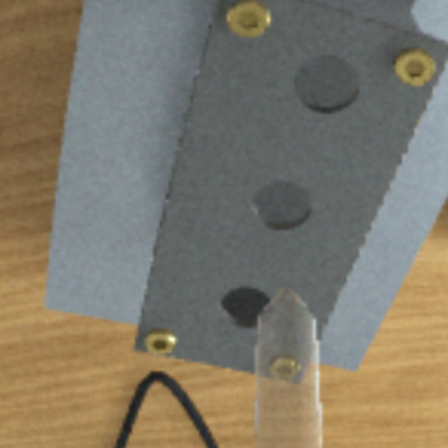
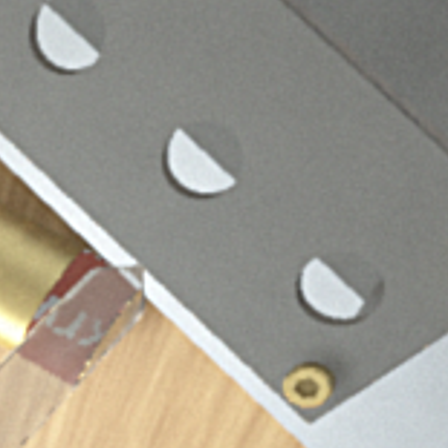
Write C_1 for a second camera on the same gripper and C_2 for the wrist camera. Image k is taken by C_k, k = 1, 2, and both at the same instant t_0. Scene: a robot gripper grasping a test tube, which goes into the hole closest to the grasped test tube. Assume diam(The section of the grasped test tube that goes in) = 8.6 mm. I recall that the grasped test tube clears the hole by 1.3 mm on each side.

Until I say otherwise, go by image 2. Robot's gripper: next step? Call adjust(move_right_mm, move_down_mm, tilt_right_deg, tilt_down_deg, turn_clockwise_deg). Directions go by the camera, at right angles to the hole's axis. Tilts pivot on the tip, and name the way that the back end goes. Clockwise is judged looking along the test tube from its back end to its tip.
adjust(-3.9, -1.0, 0, 0, 0)
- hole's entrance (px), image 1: (282, 206)
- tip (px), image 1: (286, 292)
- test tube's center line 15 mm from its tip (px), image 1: (287, 357)
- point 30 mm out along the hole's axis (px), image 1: (283, 302)
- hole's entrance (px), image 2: (201, 161)
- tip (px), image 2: (135, 272)
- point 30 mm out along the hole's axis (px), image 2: (116, 248)
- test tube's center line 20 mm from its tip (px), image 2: (68, 343)
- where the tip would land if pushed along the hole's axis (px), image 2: (226, 175)
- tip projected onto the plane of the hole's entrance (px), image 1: (284, 188)
